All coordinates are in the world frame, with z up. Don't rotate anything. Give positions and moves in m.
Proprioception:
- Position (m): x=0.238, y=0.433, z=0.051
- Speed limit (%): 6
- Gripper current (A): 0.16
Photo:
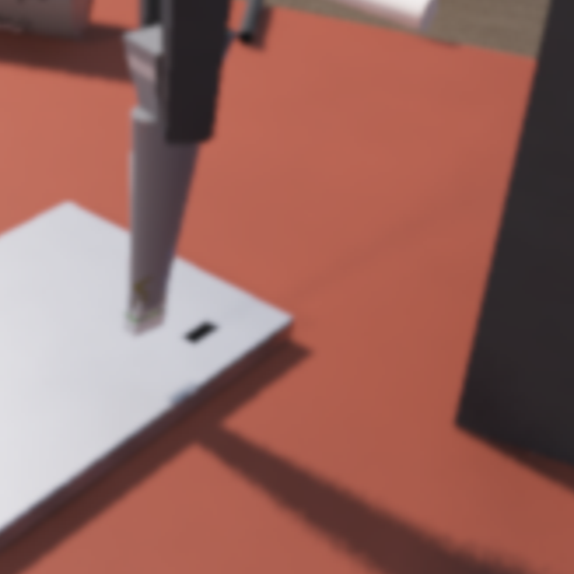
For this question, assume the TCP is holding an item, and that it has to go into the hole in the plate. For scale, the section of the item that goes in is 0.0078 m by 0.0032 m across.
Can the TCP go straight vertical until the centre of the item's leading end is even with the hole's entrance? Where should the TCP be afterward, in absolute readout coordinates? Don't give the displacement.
x=0.238, y=0.433, z=0.041

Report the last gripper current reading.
0.16 A
